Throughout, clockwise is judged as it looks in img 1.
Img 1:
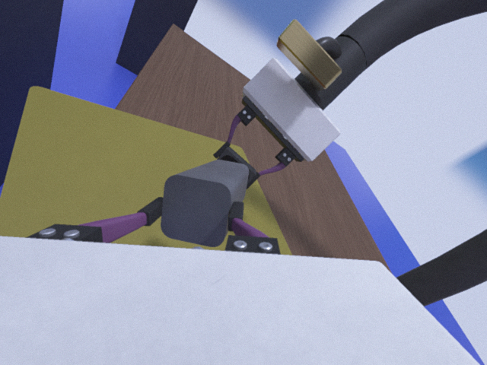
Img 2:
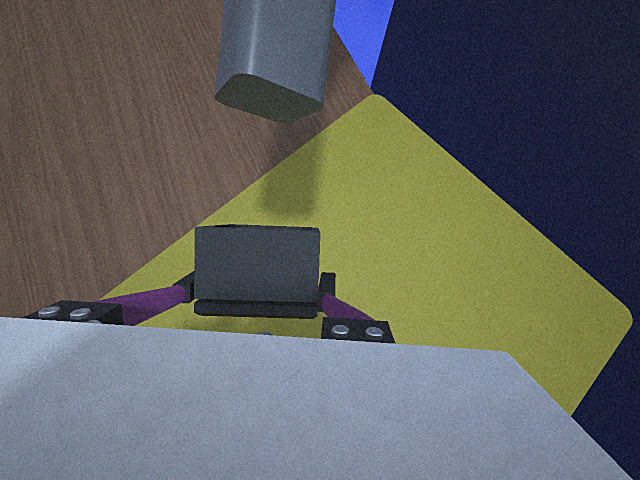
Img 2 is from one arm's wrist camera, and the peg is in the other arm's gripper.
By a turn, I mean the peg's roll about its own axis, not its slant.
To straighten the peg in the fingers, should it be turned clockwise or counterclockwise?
counterclockwise
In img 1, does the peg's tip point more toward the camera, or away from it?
away
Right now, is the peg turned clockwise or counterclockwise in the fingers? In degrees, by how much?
clockwise, 7 deg
